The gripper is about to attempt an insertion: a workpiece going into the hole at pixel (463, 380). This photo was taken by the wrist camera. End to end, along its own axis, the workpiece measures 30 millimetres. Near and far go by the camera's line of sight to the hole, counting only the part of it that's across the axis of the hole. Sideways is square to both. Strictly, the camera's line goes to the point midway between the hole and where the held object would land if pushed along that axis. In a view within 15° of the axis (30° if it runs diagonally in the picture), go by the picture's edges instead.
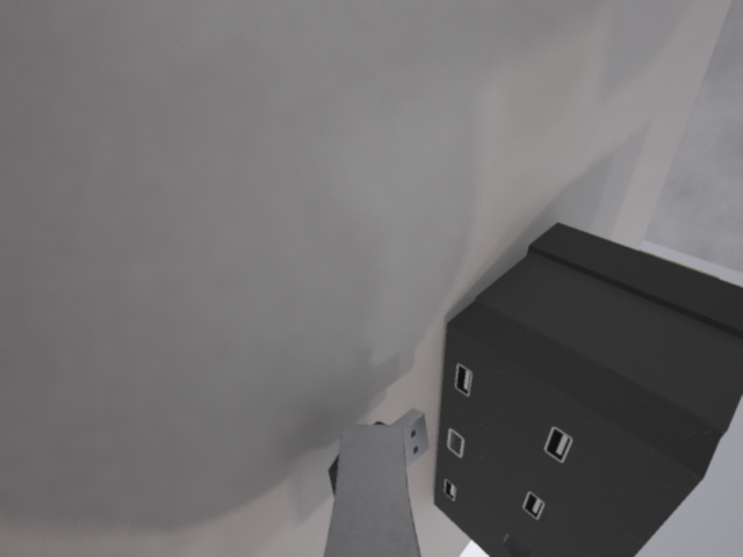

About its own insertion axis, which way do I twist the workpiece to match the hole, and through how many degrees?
Clockwise, through 19 degrees.
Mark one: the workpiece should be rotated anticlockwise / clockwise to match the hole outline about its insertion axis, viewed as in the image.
clockwise
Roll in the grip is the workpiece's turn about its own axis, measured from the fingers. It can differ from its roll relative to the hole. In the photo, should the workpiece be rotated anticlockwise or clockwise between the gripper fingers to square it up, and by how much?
It should be rotated 15° clockwise between the fingers.
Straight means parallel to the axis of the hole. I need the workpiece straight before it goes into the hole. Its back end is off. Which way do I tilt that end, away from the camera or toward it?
Away from the camera.
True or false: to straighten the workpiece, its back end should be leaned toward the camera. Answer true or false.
false
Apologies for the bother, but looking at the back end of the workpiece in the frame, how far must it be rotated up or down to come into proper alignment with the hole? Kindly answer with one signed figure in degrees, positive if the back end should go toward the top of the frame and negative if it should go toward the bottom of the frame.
-3°
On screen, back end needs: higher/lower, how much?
Lower, 3°
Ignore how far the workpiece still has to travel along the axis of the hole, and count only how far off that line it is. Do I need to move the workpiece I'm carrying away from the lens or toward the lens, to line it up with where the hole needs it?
I need to move it away from the lens.
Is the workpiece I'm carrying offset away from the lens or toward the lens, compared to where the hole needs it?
It's offset toward the lens.
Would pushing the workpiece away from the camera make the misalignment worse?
No
